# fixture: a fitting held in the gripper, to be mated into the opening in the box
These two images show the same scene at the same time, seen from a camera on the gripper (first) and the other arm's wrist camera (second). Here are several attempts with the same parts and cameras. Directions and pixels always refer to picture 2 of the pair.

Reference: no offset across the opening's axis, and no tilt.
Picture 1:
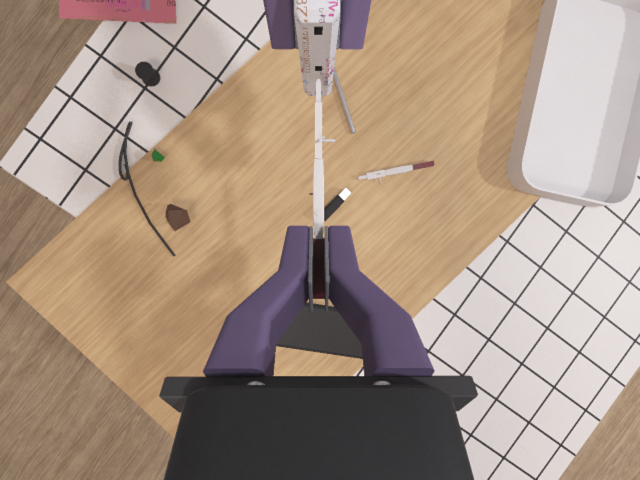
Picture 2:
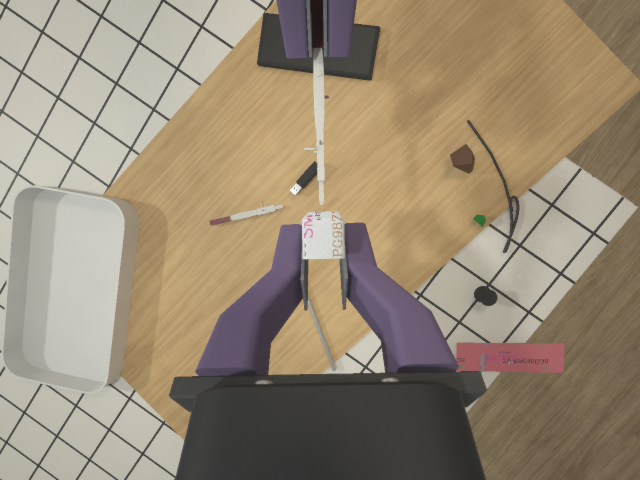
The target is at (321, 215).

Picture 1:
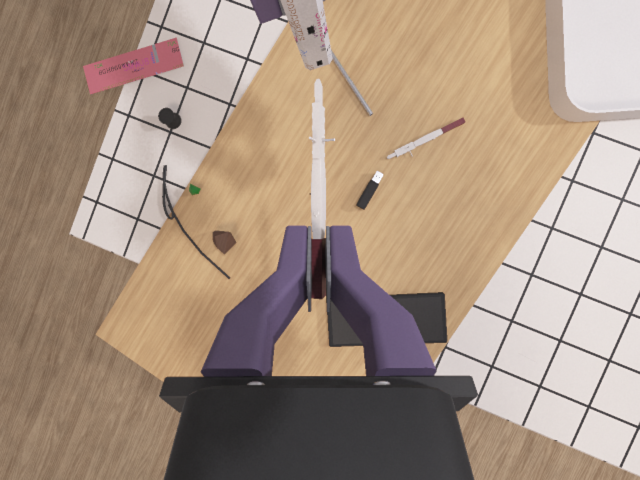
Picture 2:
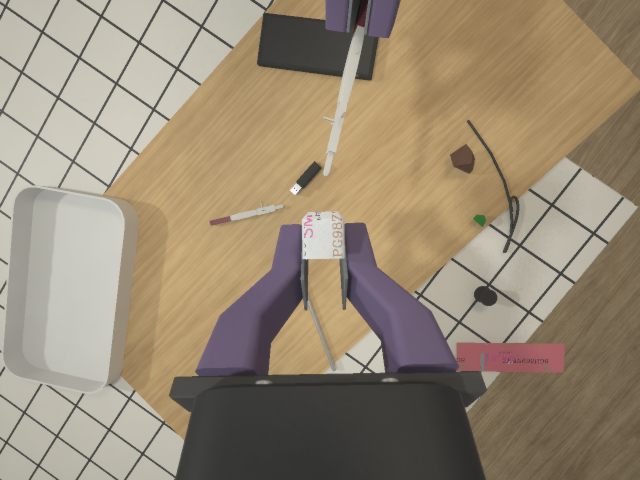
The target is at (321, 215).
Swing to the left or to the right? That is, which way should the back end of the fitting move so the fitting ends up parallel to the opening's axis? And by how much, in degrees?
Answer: Left, 14.6 degrees
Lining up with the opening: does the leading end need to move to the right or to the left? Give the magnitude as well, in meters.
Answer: Left, 0.0020 m
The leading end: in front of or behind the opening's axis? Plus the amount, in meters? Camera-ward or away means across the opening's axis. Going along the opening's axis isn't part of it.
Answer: Behind, 0.0034 m
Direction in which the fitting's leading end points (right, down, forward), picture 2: [-0.23, 0.97, 0.02]

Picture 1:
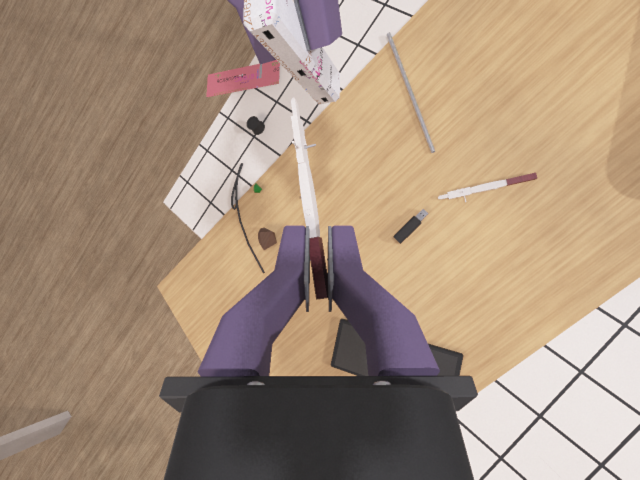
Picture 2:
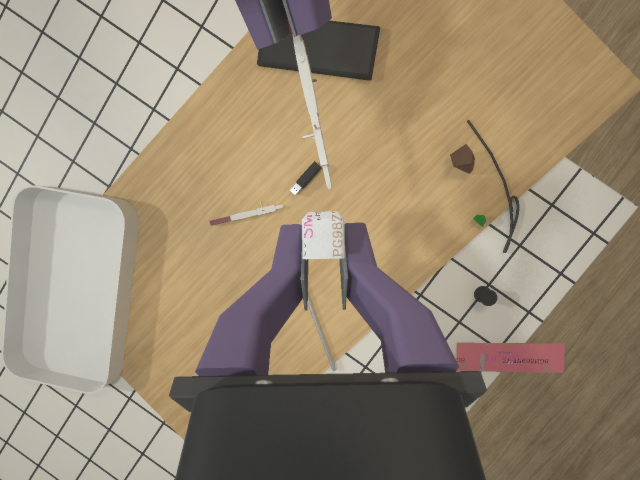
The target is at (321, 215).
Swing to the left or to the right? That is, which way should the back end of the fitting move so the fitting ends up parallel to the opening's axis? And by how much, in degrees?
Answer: Right, 10.7 degrees
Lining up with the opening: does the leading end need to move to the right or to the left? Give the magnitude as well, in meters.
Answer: Left, 0.0039 m
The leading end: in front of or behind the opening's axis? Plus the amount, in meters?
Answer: Behind, 0.0001 m
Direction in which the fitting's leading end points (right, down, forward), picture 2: [0.21, 0.98, 0.05]

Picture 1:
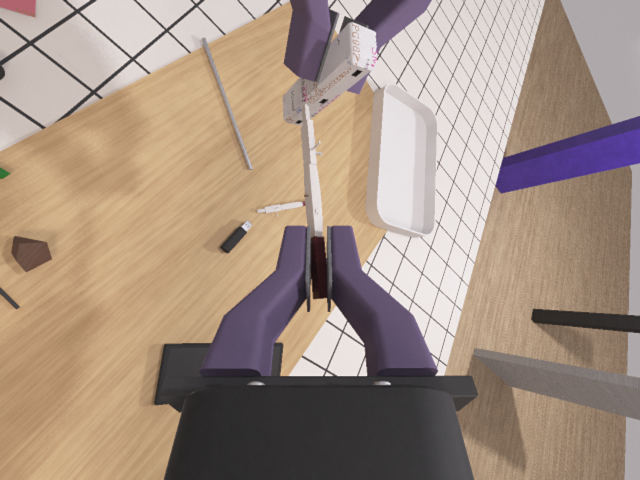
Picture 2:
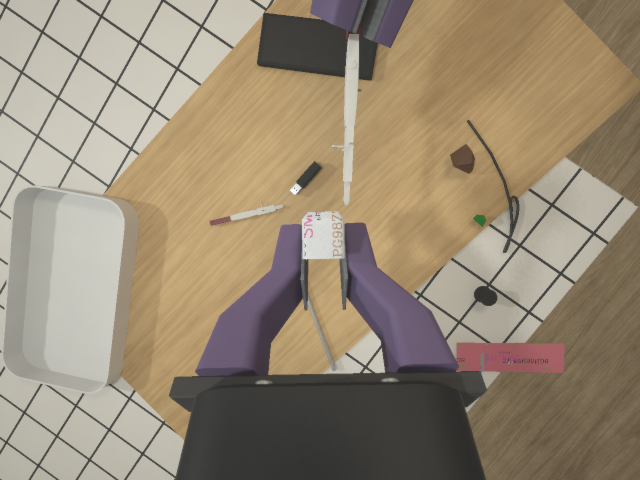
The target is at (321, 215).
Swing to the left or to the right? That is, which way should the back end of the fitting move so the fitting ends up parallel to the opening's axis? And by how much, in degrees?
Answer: Left, 3.2 degrees
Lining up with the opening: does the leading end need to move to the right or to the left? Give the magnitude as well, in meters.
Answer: Left, 0.0110 m
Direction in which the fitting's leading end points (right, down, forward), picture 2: [-0.02, 0.98, 0.21]
